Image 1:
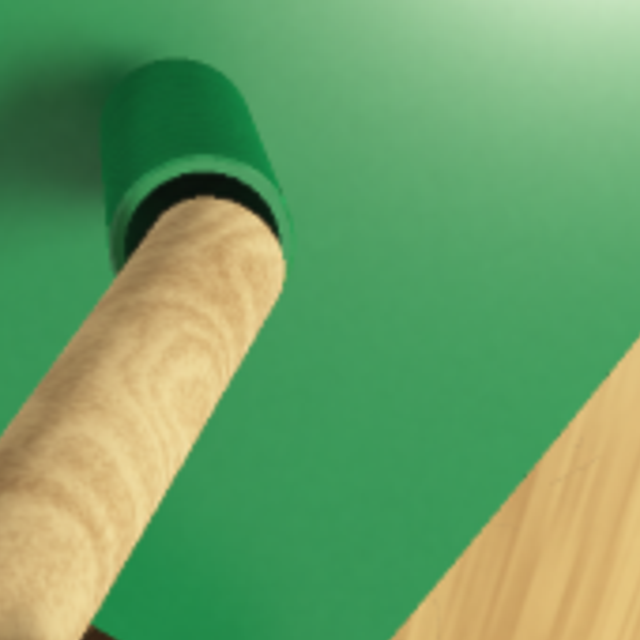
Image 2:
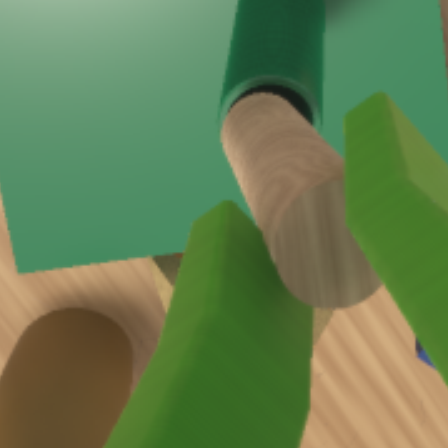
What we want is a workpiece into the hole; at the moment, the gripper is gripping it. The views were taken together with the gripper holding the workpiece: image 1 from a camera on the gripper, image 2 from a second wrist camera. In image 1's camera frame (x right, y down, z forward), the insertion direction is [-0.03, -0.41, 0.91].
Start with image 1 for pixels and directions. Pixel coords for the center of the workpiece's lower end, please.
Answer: (215, 262)

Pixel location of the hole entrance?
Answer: (202, 246)

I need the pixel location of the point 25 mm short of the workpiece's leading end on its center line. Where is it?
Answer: (124, 402)

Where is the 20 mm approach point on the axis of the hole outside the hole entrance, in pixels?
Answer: (219, 319)

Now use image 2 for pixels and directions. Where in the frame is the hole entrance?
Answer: (269, 123)

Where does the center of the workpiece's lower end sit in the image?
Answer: (261, 133)

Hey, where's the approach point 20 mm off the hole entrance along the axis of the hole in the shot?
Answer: (262, 191)

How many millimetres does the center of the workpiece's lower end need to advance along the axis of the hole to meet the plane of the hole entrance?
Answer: 2.7 mm

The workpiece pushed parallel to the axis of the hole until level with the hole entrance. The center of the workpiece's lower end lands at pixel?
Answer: (262, 124)

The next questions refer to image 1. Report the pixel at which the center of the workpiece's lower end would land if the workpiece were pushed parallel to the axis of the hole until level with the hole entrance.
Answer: (213, 253)

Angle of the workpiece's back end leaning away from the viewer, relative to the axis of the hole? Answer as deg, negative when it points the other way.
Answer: 5.3

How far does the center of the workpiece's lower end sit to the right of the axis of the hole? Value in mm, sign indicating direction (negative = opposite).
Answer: 0.8

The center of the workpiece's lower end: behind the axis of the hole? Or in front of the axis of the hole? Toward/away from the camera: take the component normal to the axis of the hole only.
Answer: Behind

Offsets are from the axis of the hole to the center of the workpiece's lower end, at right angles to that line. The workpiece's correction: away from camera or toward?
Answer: Toward the camera.
